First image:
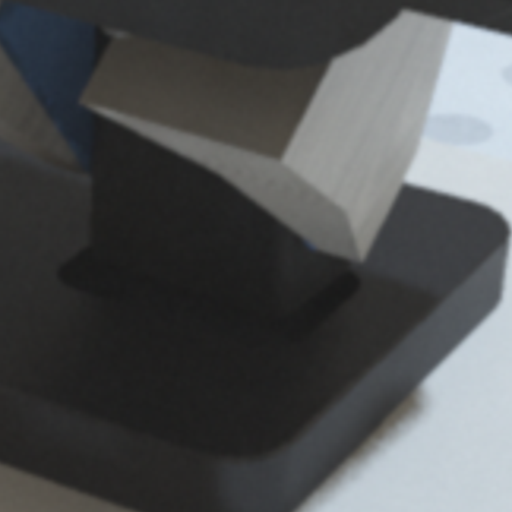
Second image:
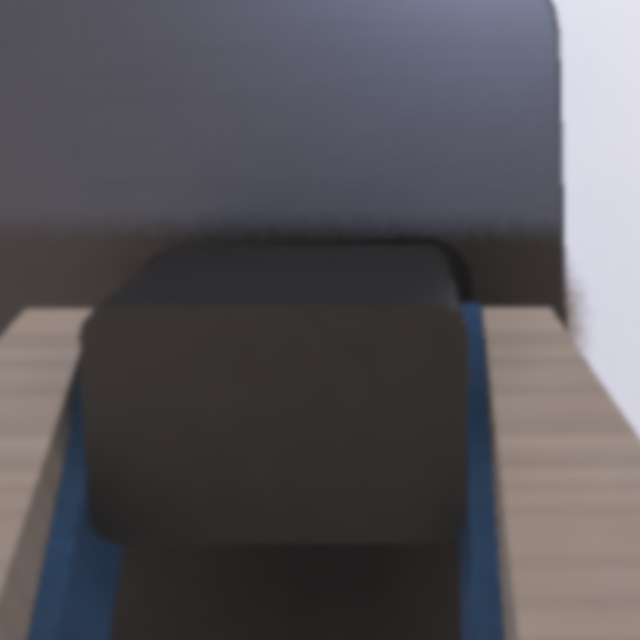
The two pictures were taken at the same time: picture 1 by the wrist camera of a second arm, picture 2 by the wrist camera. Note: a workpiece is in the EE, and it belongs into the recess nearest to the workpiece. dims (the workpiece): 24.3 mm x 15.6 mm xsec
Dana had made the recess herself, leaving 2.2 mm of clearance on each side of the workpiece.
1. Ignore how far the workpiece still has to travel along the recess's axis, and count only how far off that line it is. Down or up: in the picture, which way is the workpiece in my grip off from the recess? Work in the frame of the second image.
up
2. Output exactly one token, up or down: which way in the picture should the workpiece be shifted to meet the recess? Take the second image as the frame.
down
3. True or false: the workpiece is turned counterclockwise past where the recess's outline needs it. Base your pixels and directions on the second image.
False
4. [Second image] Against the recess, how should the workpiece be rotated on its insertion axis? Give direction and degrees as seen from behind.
Anticlockwise 3°
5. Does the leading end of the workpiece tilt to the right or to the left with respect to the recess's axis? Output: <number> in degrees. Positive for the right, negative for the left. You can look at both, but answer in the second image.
0
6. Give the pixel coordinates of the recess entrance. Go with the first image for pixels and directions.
(208, 277)
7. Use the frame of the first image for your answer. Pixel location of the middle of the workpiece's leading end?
(219, 258)
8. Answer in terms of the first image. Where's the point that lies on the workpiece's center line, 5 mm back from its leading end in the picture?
(222, 215)
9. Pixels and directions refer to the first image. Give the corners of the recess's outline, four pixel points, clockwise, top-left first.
(41, 279), (139, 208), (374, 276), (285, 355)
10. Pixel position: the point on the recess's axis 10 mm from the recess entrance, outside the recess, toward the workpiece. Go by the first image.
(213, 190)
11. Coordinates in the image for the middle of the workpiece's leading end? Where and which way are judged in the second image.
(304, 335)
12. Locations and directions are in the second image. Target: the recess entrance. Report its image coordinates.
(307, 358)
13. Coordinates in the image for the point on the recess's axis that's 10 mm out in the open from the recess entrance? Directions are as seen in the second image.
(298, 389)
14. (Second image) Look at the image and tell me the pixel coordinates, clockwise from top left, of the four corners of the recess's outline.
(130, 250), (470, 234), (478, 462), (149, 478)
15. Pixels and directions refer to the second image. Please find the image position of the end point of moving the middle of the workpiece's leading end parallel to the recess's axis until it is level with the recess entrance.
(305, 332)
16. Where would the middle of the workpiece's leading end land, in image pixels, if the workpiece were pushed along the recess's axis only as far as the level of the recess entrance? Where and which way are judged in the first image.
(219, 269)
